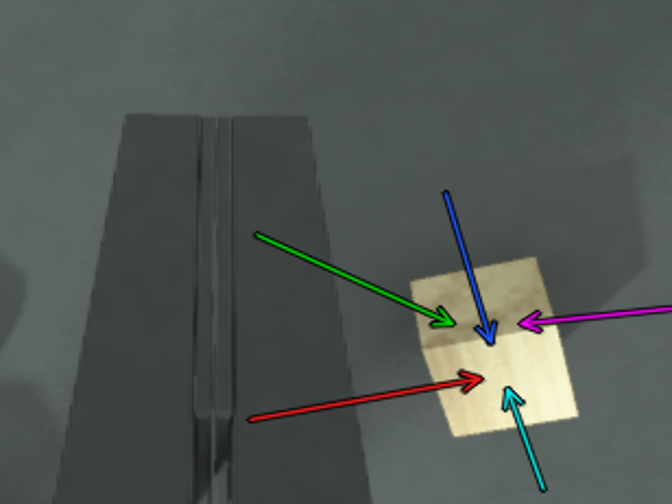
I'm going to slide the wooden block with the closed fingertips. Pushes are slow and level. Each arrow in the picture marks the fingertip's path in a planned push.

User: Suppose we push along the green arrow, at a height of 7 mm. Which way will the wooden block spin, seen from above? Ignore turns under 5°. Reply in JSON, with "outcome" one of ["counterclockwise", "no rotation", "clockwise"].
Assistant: {"outcome": "no rotation"}
